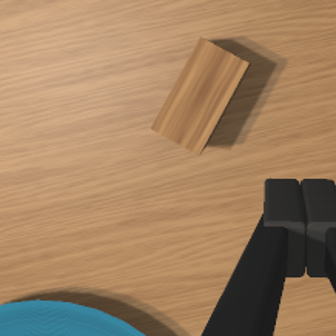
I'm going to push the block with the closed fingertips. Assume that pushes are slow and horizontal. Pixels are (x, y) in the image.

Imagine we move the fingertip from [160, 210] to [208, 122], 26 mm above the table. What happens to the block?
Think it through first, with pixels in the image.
In the image, it goes mostly up.
The center of mass is at [203, 94].
The push's line passes right of the center of mass.
Pushing up, right of the center of mass, turns it counterclockwise.
Answer: It slides, and turns counterclockwise by about 25° (seen from above).
